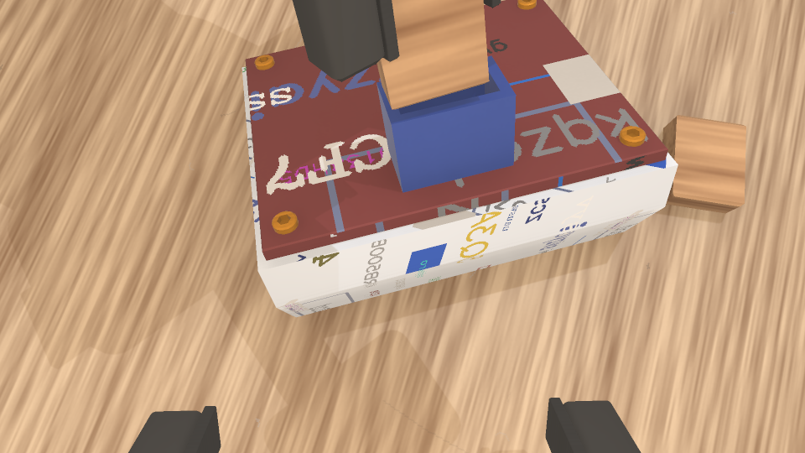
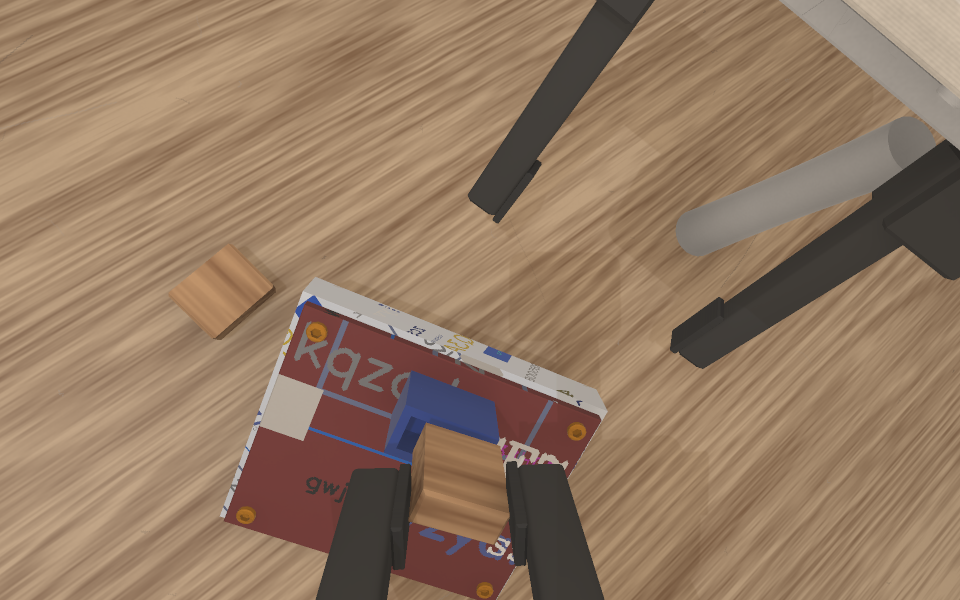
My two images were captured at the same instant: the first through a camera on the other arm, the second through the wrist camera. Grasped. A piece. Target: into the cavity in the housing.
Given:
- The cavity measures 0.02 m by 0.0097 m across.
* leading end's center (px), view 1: (434, 86)
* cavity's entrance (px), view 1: (443, 88)
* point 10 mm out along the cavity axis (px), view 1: (440, 43)
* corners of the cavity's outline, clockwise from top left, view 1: (389, 86), (484, 64), (500, 90), (400, 114)
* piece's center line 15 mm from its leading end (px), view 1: (423, 13)
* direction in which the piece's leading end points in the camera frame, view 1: [0.16, 0.67, 0.72]
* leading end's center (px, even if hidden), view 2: (456, 446)
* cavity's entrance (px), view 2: (441, 446)
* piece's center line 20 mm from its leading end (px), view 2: (459, 507)
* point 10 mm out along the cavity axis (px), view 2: (440, 471)
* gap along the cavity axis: 3.4 mm
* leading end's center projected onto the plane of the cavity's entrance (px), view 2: (456, 438)
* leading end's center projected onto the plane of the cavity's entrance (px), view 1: (436, 101)

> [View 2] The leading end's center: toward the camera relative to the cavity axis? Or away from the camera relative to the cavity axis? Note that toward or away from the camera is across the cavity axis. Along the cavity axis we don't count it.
toward

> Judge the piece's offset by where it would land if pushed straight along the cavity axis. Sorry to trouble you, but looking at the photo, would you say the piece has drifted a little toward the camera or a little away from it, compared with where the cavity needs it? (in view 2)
toward

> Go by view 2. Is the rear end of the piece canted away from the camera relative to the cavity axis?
yes

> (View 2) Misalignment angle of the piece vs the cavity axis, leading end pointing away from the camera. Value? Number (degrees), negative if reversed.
-2.7

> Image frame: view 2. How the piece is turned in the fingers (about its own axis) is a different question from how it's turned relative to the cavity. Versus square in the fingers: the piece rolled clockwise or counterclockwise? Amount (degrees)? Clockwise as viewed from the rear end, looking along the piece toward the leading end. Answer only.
clockwise, 23.0°

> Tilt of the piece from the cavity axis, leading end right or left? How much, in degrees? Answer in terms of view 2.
left, 1.6°

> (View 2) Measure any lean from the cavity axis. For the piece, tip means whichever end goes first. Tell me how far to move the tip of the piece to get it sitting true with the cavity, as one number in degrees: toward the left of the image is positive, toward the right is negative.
-1.6°

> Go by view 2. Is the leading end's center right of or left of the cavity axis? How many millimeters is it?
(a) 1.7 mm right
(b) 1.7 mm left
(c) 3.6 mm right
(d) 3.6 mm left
c

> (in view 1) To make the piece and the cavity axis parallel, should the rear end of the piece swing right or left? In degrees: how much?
right, 2.9°

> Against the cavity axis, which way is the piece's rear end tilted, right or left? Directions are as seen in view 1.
left
